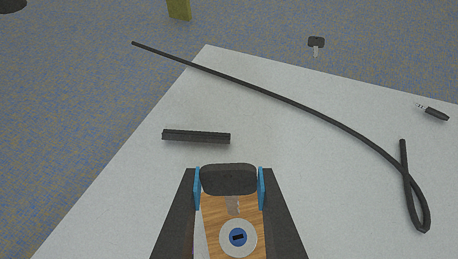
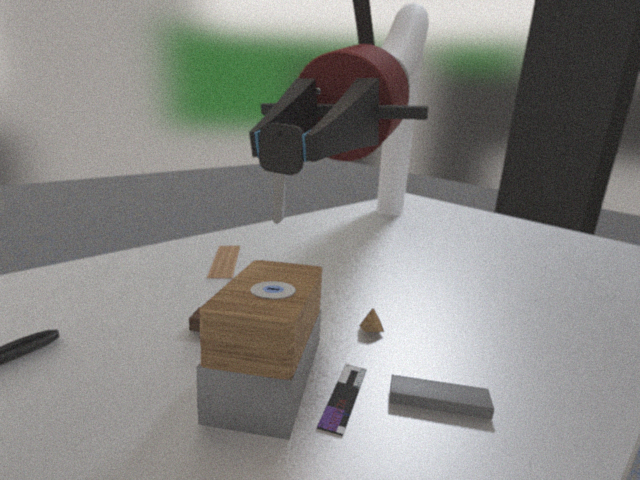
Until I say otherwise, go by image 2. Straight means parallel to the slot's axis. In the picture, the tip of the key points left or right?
left
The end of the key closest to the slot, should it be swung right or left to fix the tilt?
It should be swung right.
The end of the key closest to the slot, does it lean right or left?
It leans left.
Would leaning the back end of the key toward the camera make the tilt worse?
Yes
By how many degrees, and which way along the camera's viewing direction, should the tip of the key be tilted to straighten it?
5° toward the camera
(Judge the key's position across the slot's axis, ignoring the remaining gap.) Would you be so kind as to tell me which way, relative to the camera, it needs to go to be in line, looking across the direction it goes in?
Away from the camera
